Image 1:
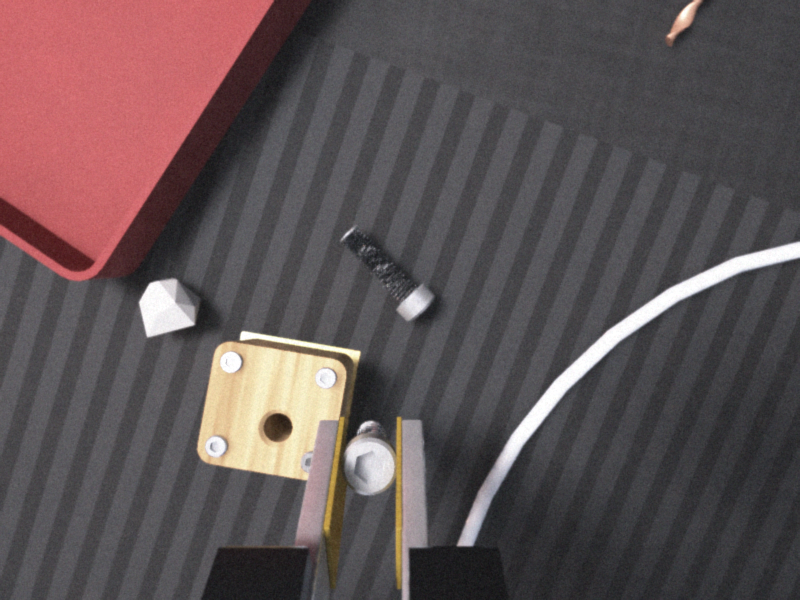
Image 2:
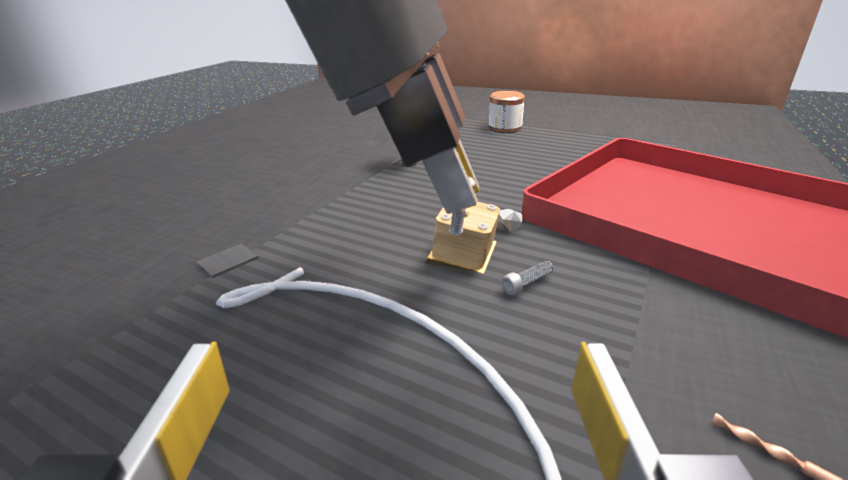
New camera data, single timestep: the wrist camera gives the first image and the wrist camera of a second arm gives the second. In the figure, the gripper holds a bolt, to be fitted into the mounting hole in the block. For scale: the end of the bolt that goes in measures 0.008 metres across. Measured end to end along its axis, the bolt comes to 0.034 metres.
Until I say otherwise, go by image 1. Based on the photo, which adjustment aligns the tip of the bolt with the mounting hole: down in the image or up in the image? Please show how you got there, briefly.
Tip at x=371, y=434, mounting hole at x=277, y=428
Gap along the axis ≈ 1.8 mm
Pushed straight in, it lands at x=371, y=433
Its miss has a component of 4.8 px down in the image
Scale that way ≈ 3.54 px/mm
Offset = 4.8 / 3.54 = 1.4 mm
Answer: Up

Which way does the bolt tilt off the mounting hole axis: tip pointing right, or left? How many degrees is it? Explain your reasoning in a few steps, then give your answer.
Tip at x=371, y=434
30 mm back along its center line: x=369, y=462
If it were straight, that would be at x=365, y=464
The difference has a component of 4.5 px right
At about 4.46 px/mm, that's 4.5 / 4.46 = 1.0 mm
Its rear end leans asin(1.0 / 30) = 2° that way, so its tip points left
Answer: Left, 2 degrees
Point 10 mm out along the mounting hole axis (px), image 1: x=268, y=436
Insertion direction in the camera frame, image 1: [-0.01, 0.03, 1.00]
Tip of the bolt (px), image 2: x=455, y=231
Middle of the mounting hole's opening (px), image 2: x=461, y=213
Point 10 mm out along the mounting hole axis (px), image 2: x=463, y=199
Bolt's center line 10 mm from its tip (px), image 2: x=457, y=217
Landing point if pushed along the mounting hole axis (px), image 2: x=455, y=234
